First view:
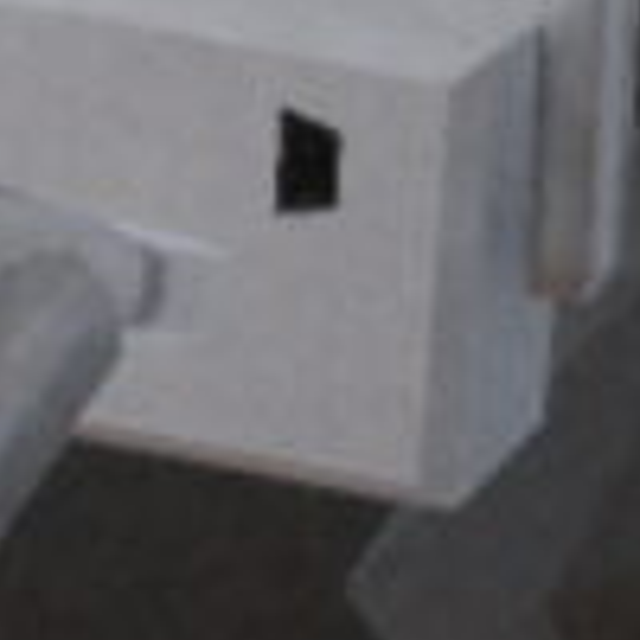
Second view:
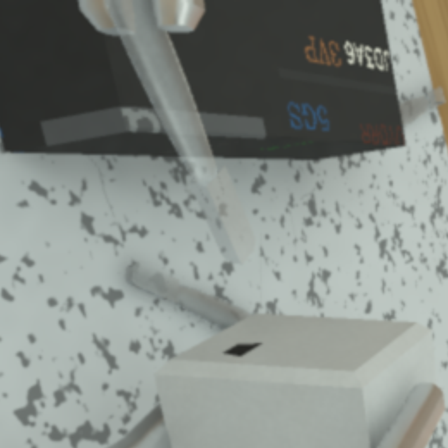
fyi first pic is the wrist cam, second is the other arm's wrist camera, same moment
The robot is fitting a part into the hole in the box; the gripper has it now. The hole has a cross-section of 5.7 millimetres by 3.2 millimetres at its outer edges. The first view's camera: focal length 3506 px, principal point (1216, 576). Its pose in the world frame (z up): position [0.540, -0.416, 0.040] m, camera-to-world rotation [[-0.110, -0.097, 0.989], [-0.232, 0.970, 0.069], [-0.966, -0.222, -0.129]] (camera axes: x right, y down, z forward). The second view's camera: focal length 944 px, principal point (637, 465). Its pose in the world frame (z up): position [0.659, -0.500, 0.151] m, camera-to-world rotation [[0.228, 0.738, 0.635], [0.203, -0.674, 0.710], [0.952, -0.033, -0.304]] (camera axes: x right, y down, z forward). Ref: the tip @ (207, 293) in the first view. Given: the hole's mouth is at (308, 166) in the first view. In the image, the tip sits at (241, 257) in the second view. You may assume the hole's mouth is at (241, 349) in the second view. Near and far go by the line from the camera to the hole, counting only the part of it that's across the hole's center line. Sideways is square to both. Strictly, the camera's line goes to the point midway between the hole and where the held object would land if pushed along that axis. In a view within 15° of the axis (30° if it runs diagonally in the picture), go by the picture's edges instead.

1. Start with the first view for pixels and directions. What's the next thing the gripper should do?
Tilt the part's back end 5° to the left and 18° toward the bottom of the picture, pivoting on its tip. Shift the part 0.8 mm to the right and 3.3 mm toward the top of the picture. Then guide it straight in.
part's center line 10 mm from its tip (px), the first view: (134, 284)
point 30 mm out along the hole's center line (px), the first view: (34, 342)
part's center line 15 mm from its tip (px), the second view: (192, 145)
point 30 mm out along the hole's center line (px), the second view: (195, 103)
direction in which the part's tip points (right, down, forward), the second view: [0.09, 0.72, 0.69]
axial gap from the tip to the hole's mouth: 11.2 mm
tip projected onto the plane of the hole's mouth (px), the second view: (256, 341)
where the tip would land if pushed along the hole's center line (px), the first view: (298, 231)
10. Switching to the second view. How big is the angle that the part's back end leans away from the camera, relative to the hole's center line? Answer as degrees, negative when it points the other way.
-15
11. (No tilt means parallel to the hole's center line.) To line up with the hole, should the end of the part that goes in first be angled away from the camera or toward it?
toward
